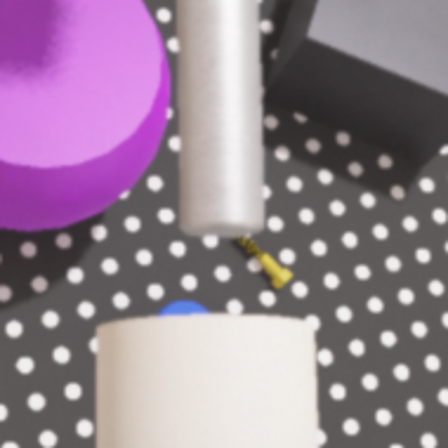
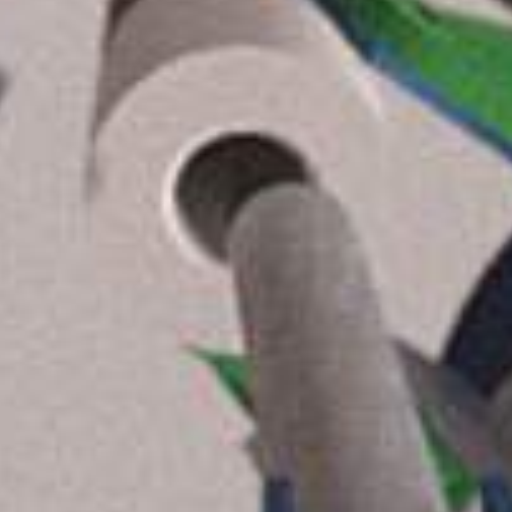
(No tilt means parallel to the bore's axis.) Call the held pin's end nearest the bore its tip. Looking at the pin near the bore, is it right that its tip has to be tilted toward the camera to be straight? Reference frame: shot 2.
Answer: No
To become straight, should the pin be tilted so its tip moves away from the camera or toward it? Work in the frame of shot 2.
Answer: It should be tilted so its tip moves away from the camera.
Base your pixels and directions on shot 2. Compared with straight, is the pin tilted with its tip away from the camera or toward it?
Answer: It's tilted with its tip toward the camera.
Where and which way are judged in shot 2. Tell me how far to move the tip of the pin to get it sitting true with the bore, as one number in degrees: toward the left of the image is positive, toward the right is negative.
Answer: -2°
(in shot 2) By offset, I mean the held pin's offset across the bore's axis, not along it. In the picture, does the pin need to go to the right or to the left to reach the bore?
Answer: It needs to go to the left.
